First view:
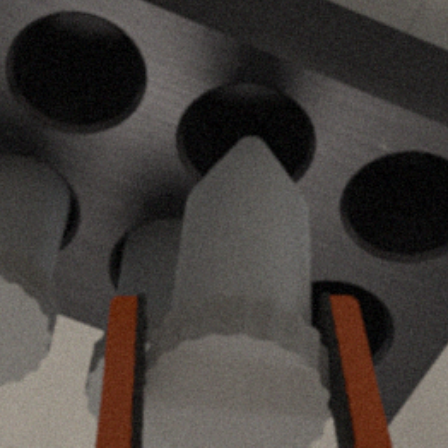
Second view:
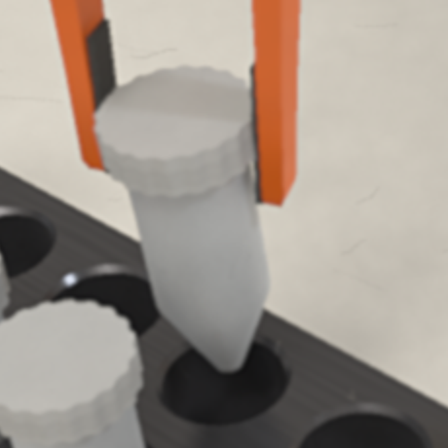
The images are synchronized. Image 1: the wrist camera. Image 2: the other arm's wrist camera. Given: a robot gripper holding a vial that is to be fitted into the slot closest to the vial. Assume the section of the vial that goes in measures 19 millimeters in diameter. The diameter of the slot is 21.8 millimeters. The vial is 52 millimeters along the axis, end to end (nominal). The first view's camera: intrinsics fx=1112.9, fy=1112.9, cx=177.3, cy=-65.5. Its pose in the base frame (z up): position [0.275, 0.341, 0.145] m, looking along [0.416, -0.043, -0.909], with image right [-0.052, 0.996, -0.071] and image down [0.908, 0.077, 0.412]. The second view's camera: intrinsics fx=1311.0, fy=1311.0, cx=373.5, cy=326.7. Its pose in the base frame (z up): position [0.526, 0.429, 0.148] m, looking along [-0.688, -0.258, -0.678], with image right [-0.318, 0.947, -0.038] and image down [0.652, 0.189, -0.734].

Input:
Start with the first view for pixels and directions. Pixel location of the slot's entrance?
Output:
[245, 142]

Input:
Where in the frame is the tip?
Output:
[251, 148]

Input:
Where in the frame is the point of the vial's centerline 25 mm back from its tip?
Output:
[244, 252]

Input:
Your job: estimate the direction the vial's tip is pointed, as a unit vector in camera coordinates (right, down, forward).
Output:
[0.10, -0.44, 0.89]

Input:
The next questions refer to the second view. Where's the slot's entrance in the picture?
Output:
[223, 376]

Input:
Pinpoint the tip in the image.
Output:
[228, 361]

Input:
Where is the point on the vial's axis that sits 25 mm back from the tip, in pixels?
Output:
[205, 251]

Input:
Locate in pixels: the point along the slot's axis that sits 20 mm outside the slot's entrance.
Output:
[209, 289]

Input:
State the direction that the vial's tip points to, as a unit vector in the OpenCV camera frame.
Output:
[0.07, 0.72, 0.69]

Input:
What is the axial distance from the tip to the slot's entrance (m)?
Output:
0.0029 m

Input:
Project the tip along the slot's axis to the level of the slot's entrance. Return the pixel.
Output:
[230, 373]

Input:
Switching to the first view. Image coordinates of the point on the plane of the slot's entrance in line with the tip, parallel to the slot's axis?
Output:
[251, 138]

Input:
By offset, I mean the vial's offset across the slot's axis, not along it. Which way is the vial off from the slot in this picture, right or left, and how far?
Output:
Right, 1.0 mm

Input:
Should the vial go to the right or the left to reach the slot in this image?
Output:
The left

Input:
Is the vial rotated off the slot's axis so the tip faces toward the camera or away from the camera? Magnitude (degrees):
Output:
Toward, 2 deg

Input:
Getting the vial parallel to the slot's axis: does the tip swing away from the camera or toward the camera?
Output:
Away

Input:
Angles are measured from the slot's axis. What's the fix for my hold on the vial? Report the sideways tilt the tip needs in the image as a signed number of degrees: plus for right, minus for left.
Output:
-2°

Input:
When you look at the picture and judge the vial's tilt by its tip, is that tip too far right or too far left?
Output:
The tip is too far right.

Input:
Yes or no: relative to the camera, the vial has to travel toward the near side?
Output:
No

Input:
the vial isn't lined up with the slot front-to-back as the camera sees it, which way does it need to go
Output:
back, away from the camera

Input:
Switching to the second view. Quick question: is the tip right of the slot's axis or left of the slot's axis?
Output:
Right

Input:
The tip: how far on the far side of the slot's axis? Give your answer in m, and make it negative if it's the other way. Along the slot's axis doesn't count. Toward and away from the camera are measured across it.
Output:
+0.0004

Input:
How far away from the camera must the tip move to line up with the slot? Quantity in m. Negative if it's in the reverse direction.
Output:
-0.0004
